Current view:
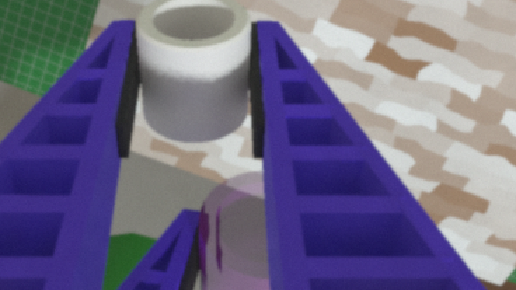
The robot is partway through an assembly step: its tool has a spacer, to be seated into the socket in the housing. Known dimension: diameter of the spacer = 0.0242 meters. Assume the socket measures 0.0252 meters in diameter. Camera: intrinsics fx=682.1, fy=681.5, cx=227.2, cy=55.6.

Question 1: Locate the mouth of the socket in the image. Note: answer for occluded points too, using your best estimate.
(269, 220)
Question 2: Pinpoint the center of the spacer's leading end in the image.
(195, 107)
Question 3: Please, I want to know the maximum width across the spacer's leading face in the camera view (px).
105 px
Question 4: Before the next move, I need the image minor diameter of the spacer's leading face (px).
66 px
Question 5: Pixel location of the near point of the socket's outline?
(270, 263)
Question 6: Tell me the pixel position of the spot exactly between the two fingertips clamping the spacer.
(196, 36)
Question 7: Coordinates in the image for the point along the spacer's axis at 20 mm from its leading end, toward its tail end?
(194, 35)
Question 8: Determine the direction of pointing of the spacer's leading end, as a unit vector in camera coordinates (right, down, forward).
[-0.01, 0.82, 0.57]
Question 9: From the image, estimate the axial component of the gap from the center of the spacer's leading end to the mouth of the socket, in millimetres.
24.2 mm
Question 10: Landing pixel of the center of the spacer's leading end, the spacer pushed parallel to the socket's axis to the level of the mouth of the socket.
(197, 182)
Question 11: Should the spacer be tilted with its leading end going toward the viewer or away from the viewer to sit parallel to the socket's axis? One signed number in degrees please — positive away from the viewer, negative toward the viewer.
0
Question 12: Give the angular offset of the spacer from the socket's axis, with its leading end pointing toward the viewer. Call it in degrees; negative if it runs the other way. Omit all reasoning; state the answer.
0
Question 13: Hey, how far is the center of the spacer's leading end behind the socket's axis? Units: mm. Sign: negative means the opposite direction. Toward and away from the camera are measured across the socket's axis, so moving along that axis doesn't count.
11.7
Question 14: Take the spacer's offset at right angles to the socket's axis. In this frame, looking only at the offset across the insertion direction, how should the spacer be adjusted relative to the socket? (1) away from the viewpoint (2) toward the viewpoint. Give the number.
2
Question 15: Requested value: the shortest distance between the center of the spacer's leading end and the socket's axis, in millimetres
21.2 mm
